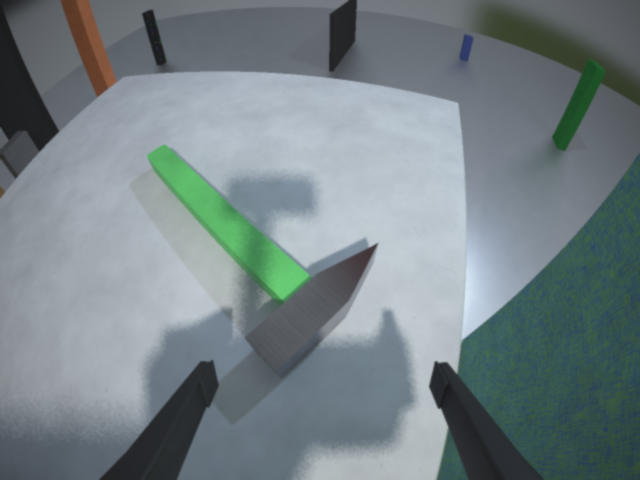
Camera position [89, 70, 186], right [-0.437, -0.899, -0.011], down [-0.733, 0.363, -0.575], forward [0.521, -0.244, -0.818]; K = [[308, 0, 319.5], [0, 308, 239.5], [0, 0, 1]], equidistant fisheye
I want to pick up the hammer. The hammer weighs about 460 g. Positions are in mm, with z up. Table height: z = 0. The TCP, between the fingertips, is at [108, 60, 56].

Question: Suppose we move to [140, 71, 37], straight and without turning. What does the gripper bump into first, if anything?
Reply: Nothing

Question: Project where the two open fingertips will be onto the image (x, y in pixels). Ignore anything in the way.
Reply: [191, 332] and [368, 338]

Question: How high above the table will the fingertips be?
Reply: 37 mm

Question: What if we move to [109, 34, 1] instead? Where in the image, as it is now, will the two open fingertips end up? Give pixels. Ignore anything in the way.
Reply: [285, 372] and [435, 367]

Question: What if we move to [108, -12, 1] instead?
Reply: [355, 341] and [488, 332]

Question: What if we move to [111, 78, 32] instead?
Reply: [199, 388] and [383, 395]

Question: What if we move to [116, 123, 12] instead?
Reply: [145, 407] and [297, 427]

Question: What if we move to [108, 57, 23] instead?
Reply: [242, 382] and [416, 382]
